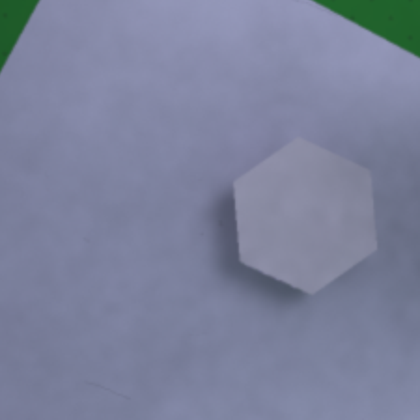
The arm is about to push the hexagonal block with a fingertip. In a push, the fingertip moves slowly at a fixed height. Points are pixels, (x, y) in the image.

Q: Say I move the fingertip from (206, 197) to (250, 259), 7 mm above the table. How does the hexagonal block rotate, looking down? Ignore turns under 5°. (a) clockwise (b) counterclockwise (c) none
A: b
